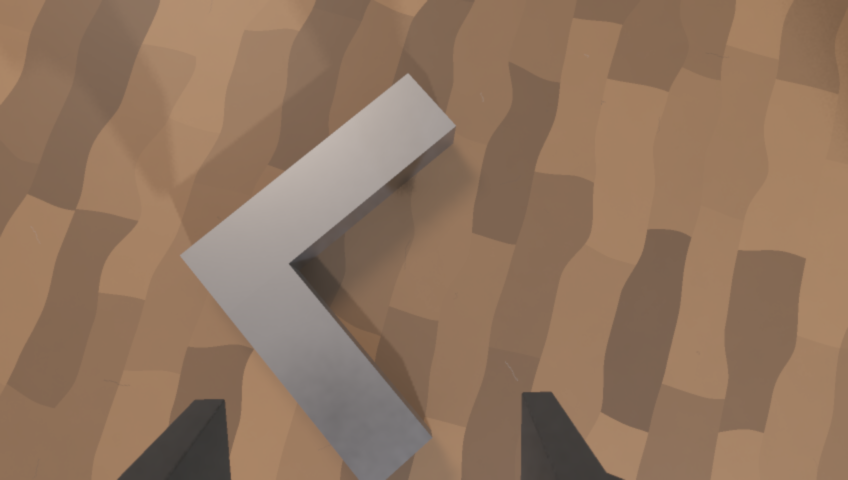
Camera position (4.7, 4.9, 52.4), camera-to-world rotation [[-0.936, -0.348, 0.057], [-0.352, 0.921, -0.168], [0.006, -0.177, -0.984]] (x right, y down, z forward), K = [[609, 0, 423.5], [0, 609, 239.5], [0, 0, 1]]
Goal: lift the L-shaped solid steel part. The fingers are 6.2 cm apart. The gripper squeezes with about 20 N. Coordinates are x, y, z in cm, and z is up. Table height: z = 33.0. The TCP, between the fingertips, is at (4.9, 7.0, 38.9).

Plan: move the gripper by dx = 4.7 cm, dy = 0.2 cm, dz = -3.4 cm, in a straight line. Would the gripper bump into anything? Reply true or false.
false
